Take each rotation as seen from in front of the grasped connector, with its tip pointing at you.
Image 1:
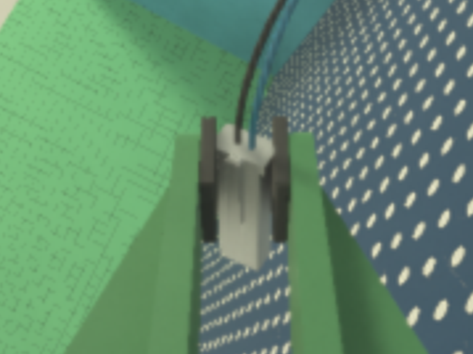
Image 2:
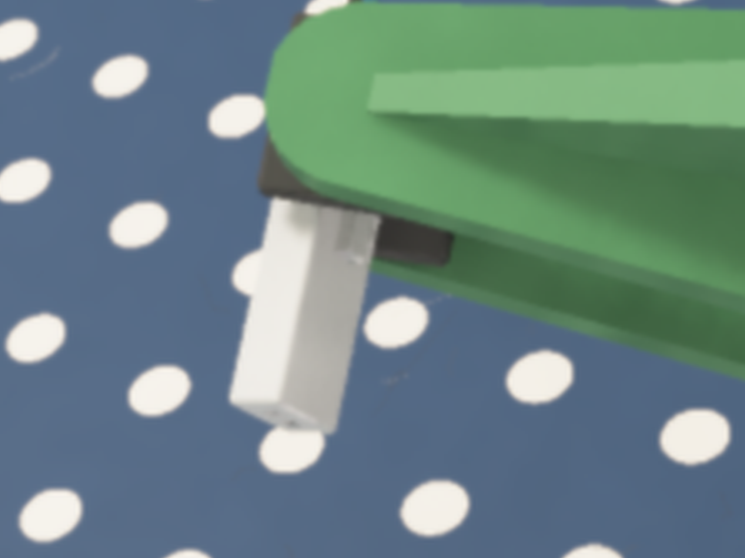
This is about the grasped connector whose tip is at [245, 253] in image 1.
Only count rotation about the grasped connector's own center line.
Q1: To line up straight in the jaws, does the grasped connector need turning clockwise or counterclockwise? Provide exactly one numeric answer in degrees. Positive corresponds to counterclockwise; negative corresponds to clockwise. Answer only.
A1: -28.7
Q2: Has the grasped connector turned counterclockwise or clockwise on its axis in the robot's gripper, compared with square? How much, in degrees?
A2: Counterclockwise, 28.7 deg
